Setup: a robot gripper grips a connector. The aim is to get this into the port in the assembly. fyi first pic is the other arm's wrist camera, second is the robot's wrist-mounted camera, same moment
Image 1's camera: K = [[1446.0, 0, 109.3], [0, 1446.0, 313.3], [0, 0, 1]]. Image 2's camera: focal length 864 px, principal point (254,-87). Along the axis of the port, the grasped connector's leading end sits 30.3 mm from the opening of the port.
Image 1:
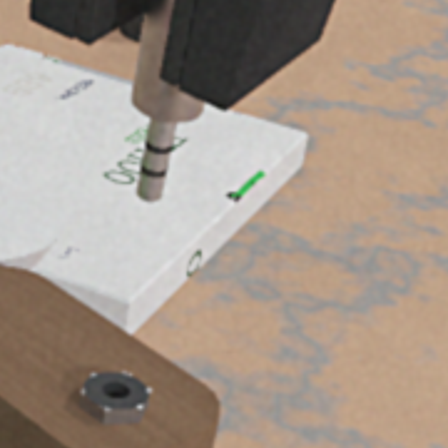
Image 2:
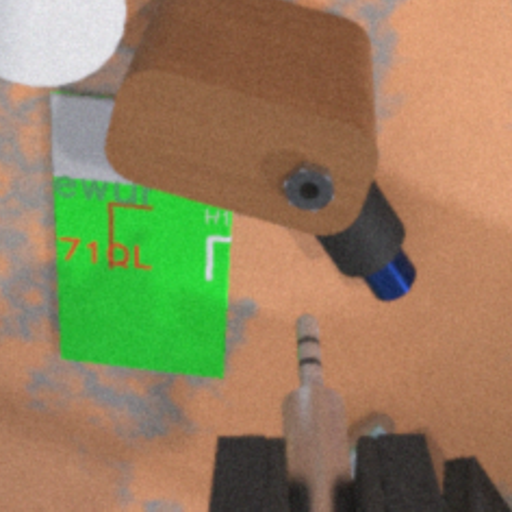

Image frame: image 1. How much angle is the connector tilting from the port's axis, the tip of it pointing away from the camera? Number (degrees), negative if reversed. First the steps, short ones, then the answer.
If it were straight, the connector would be seen about 64° from end-on
It's seen about 55° from end-on
Its tail end leans 64 - 55 = 9° toward the camera, so its tip points away from the camera
=> 9
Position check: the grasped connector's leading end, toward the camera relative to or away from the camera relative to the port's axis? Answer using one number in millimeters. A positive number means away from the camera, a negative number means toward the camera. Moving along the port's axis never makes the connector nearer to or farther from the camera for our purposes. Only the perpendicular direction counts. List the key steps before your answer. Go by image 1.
Image 1: tip at (148,197), port at (116,390)
Image 2: tip at (306,319), port at (309,190)
Let g be the gap along the axis, d the offset away from image 1's camera, and s the offset to the right in image 1
s ≈ 0.5 mm
In image 1 it looks 24.9 mm out along the axis: 0.83 g + 0.55 d = 24.9
In image 2 it looks 19.2 mm out along the axis: 0.63 g - 0.69 d - 0.37 s = 19.2
Solving: g = 30.3 mm, d = -0.4 mm
=> -0.4
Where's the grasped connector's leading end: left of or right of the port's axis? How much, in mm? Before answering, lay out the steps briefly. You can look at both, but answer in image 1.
Tip at (148,197), port at (116,390)
Gap along the axis ≈ 30.3 mm
Pushed straight in, it lands at (119,393)
Its miss has a component of 3.5 px right
Scale that way ≈ 7.26 px/mm
Offset = 3.5 / 7.26 = 0.5 mm
=> 0.5 mm right
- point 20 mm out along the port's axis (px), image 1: (134,264)
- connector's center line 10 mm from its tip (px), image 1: (161,130)
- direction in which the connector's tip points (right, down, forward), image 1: [-0.15, 0.76, 0.63]
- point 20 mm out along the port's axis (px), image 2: (304,269)
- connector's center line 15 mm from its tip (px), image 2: (313,412)
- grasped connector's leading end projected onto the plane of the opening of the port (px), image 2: (312,192)
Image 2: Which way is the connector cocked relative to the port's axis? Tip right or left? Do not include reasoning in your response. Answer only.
left
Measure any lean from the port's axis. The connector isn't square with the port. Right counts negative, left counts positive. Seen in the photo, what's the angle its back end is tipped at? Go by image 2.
-6°
